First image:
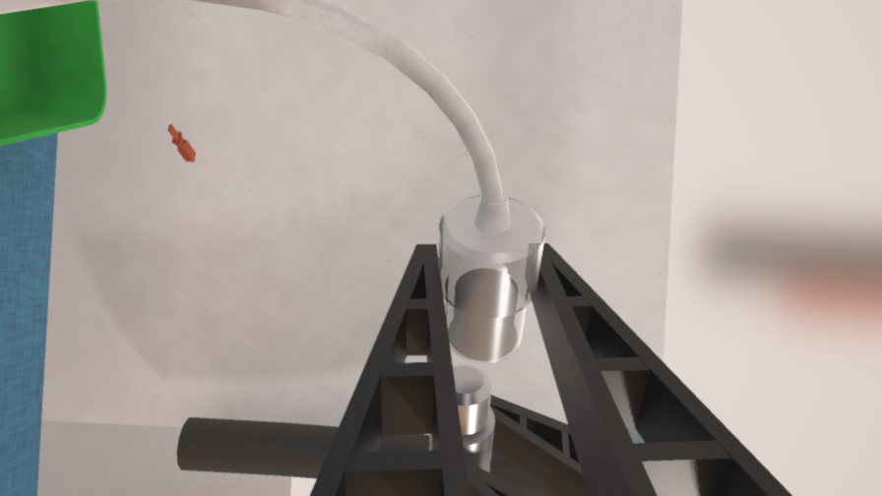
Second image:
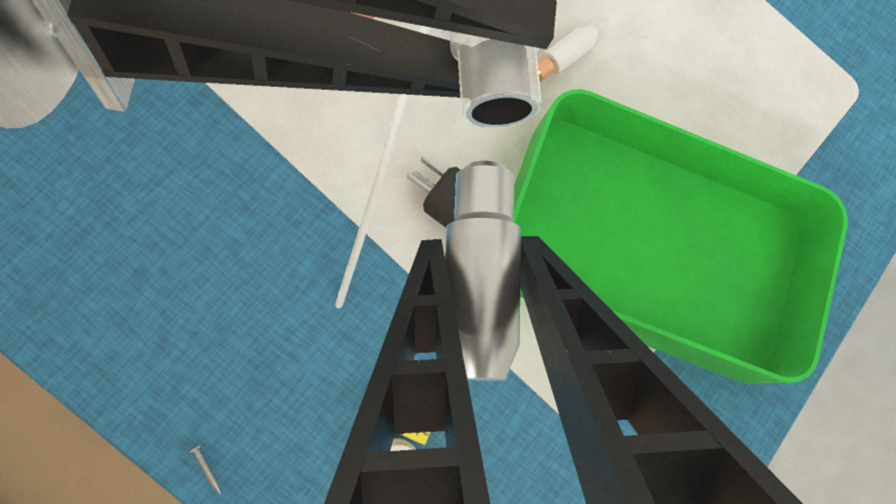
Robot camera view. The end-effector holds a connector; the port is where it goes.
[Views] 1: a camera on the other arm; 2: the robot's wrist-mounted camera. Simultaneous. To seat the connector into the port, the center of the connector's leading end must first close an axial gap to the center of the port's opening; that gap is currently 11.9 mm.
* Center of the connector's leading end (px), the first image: [464, 379]
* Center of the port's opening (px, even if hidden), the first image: [482, 333]
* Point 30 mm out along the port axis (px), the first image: [475, 410]
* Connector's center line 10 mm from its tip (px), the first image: [463, 407]
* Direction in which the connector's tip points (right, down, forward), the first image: [0.02, -0.81, -0.58]
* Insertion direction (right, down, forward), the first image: [0.02, -0.75, -0.66]
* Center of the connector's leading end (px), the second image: [485, 168]
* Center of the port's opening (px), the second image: [501, 111]
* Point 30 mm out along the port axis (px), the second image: [512, 242]
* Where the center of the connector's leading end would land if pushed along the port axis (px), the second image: [481, 118]
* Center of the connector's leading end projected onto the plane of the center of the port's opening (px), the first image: [467, 346]
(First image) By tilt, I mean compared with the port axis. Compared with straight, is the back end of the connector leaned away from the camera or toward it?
Toward the camera
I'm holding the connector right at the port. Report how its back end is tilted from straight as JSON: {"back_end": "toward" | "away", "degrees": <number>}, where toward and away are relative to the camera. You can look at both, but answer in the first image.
{"back_end": "toward", "degrees": 6}
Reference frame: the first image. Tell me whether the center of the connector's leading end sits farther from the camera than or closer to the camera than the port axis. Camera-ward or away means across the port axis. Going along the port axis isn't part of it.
Closer
